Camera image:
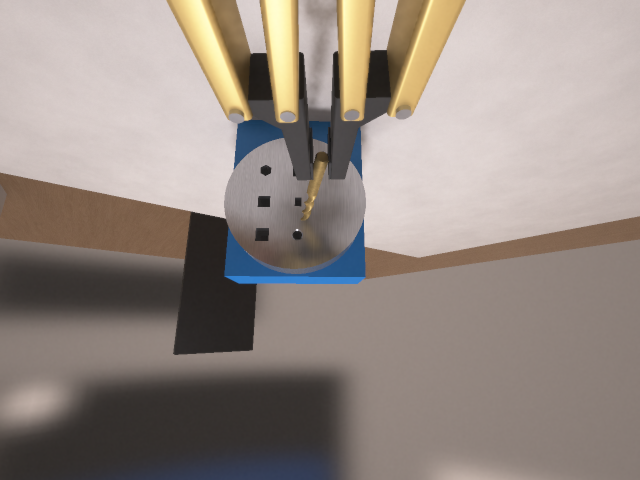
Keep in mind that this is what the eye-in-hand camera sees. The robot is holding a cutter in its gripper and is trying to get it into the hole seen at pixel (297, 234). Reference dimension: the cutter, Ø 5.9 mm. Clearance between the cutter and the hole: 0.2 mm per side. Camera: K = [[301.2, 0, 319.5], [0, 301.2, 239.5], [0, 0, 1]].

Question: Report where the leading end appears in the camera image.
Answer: (304, 218)

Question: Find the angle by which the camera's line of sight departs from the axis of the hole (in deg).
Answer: 16

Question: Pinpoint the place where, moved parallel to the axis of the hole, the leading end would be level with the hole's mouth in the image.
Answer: (304, 219)

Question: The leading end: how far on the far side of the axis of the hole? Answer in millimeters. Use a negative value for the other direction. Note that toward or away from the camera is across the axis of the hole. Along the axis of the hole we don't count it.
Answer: 10.0

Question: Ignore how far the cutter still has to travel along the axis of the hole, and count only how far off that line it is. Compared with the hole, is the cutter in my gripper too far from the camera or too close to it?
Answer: It's too far from the camera.

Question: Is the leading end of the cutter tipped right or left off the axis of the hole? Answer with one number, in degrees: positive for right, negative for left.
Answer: -7

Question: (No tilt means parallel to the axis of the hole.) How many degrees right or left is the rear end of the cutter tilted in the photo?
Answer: 7° right.
